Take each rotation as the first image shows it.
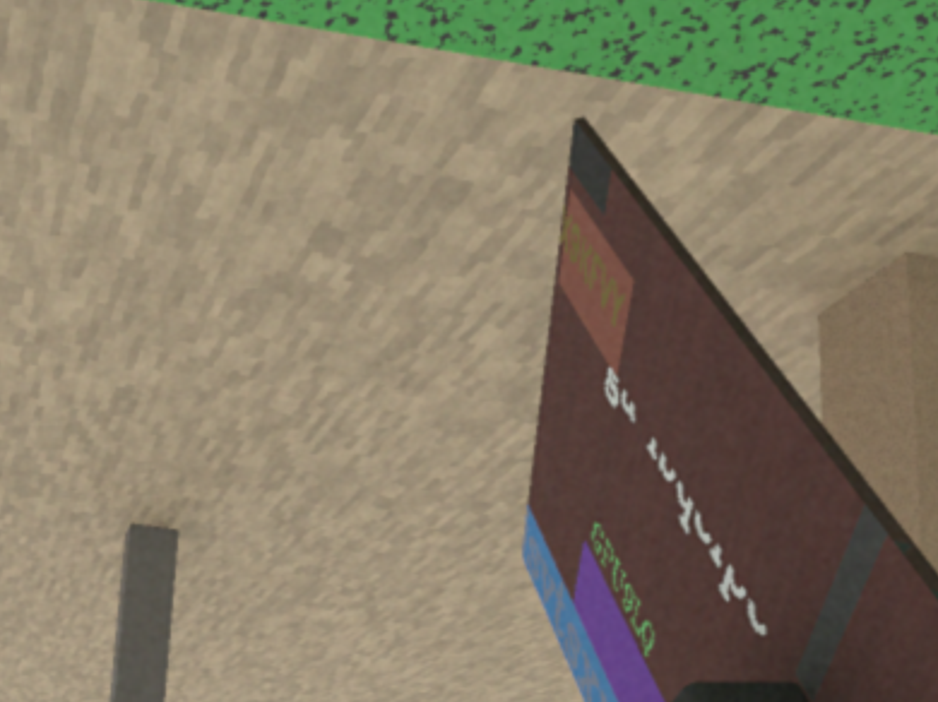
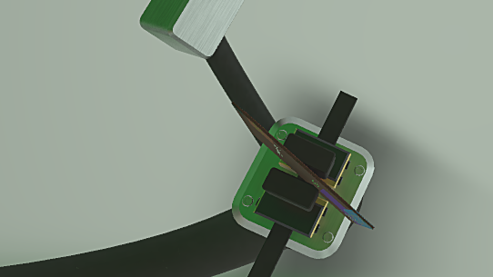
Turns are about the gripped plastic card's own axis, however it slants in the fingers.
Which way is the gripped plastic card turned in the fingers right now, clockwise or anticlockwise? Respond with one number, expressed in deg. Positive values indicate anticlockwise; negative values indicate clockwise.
16.5
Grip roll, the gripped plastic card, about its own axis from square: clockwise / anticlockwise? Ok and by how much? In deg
Anticlockwise, 16.5°
